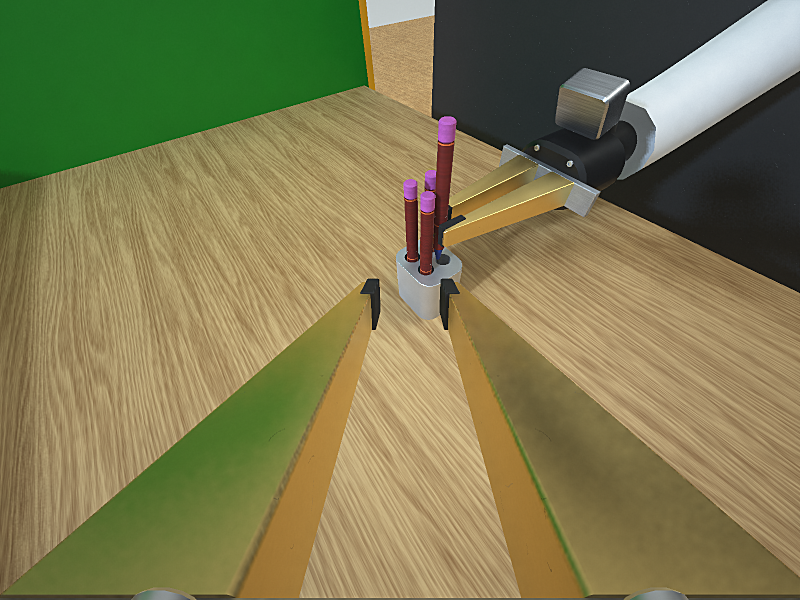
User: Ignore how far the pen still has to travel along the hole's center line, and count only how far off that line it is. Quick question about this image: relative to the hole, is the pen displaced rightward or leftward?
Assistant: It's displaced leftward.
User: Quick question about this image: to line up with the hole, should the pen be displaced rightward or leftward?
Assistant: It should be displaced rightward.
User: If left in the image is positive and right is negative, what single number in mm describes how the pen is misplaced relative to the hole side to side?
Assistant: +4.4 mm
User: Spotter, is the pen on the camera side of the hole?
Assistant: Yes
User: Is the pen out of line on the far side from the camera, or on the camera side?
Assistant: On the camera side, 5.3 mm.
